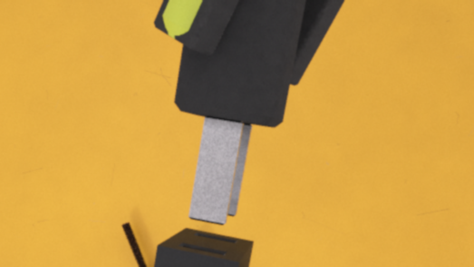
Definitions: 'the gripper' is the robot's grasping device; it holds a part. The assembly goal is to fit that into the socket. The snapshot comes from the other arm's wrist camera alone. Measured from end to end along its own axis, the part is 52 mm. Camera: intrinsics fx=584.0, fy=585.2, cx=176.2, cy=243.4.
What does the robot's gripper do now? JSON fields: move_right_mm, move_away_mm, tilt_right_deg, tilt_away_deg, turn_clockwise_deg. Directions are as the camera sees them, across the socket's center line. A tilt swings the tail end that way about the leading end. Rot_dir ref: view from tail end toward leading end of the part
{"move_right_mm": 0.1, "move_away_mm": 0.0, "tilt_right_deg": 0, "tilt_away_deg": 0, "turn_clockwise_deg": 0}
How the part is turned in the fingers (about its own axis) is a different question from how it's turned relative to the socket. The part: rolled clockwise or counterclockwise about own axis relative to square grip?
counterclockwise
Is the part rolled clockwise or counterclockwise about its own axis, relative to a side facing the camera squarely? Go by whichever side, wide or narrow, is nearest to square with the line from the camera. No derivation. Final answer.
clockwise
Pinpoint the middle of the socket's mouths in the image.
(209, 243)
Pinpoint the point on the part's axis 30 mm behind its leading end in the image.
(243, 44)
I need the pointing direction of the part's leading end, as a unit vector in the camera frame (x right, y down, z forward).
[-0.16, 0.97, 0.20]
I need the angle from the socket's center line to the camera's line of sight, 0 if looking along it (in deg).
79°
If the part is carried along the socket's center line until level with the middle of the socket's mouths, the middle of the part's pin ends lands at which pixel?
(209, 242)
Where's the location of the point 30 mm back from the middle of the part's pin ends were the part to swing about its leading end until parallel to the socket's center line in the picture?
(243, 44)
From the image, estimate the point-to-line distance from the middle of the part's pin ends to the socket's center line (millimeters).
0.1 mm
